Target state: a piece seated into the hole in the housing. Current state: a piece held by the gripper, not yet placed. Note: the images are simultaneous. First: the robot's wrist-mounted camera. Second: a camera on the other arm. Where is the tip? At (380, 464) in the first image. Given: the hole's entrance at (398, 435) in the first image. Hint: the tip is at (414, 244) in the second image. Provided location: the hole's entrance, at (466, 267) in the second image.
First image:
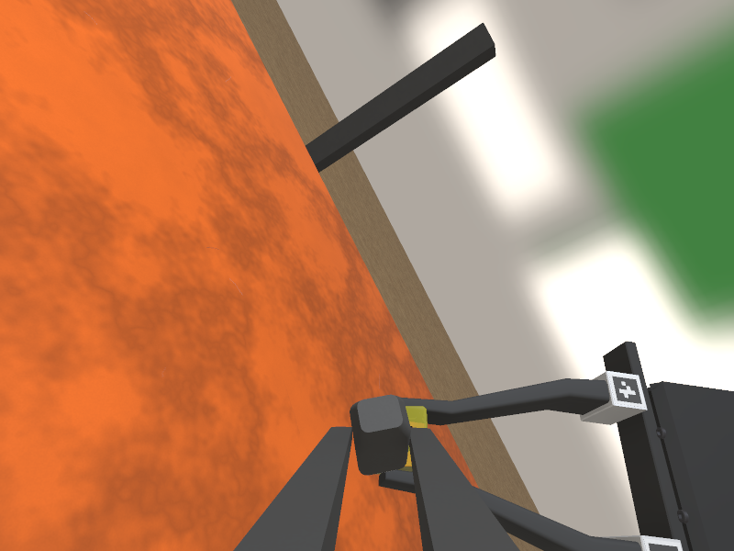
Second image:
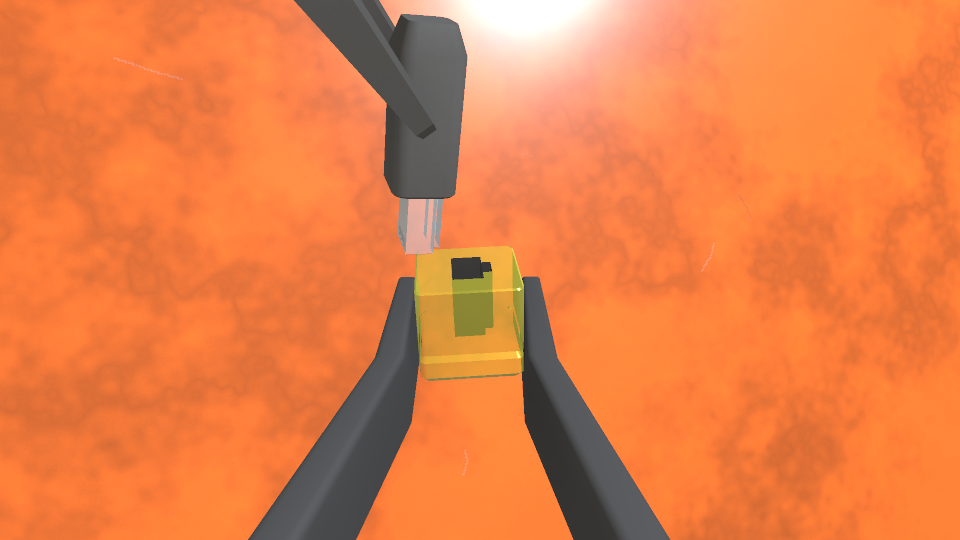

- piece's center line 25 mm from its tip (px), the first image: (380, 443)
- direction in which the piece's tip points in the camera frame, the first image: [0.03, 0.63, 0.77]
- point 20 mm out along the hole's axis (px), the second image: (463, 186)
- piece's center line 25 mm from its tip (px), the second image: (421, 144)
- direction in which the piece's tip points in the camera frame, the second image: [-0.10, 0.89, 0.44]
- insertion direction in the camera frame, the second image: [0.03, 0.91, 0.42]
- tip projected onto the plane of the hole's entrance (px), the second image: (415, 258)
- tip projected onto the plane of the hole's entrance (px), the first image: (380, 466)
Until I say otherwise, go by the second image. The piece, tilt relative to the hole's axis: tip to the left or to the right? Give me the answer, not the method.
left
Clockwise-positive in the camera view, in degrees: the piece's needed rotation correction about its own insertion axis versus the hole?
11.6°
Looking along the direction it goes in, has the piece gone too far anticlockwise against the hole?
Yes
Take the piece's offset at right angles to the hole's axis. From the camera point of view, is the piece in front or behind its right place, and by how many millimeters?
Behind, 7.3 mm
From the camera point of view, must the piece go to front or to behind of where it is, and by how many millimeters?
To front, 7.3 mm
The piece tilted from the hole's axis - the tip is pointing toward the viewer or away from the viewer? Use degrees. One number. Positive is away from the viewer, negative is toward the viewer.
2.0
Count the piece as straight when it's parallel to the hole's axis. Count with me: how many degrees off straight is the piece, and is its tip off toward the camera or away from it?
2.0 degrees, away from the camera.
